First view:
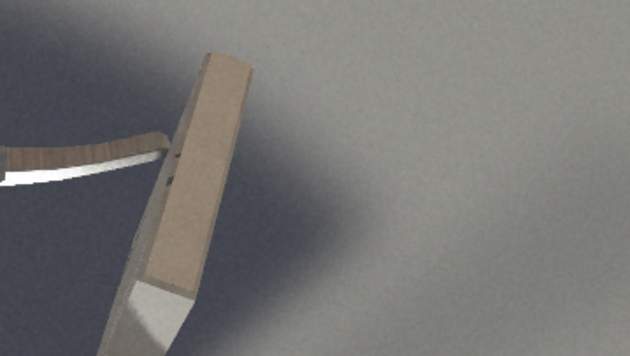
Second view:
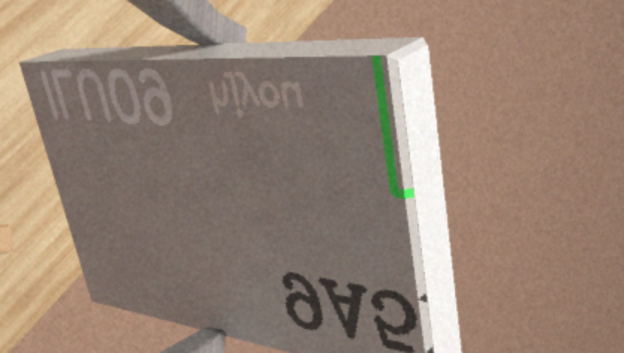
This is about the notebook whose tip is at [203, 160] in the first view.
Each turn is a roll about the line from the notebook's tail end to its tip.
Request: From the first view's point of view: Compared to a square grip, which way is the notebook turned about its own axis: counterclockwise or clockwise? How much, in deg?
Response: Clockwise, 22.9 degrees
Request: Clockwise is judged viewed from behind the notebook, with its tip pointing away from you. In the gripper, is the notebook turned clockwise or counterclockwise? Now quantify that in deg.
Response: Counterclockwise, 22.9 degrees
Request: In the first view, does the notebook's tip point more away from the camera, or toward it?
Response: Toward
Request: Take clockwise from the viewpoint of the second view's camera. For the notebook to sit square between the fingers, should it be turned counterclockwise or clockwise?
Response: Clockwise
